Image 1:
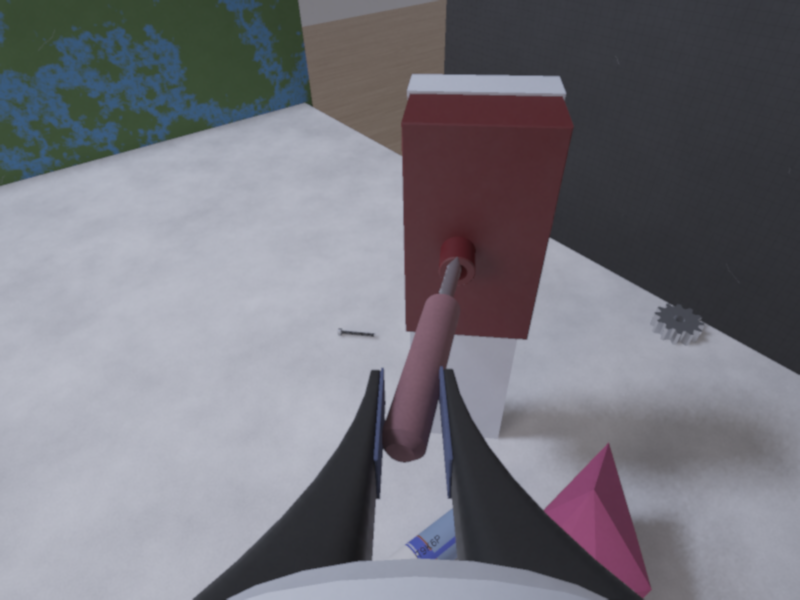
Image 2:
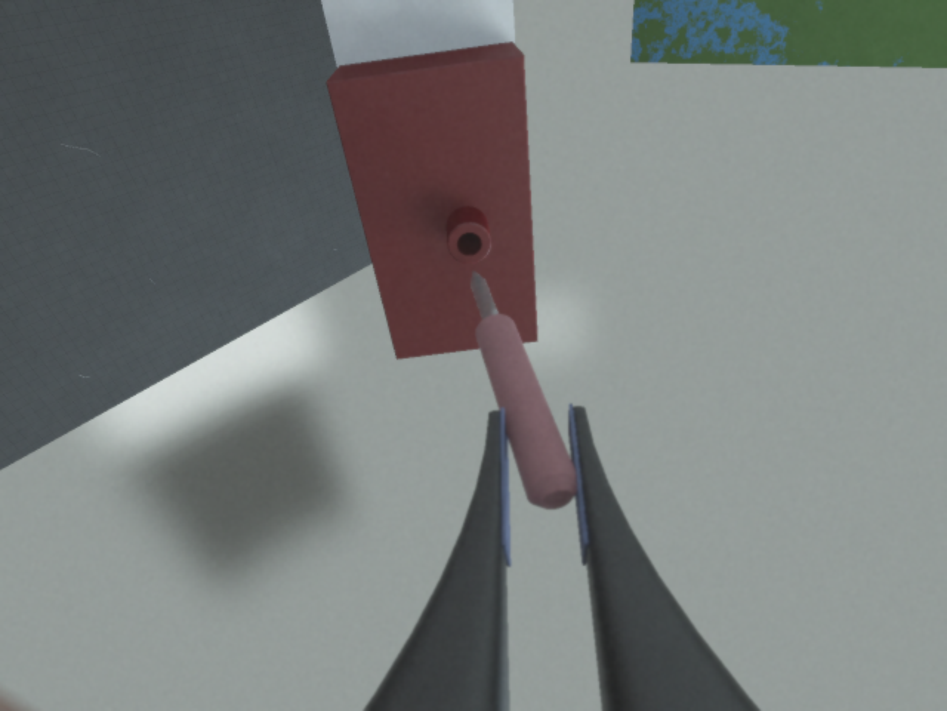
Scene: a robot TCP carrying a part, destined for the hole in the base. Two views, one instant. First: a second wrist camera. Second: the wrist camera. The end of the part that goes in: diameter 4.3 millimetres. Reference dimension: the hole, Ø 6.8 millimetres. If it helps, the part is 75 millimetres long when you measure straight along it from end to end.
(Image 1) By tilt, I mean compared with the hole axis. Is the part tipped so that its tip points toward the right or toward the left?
Its tip points toward the right.

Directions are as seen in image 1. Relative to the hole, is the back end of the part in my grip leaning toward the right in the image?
No

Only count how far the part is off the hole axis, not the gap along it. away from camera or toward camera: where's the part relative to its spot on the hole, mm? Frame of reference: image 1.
toward camera, 7.3 mm

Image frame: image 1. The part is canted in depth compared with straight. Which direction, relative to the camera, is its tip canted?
Away from the camera
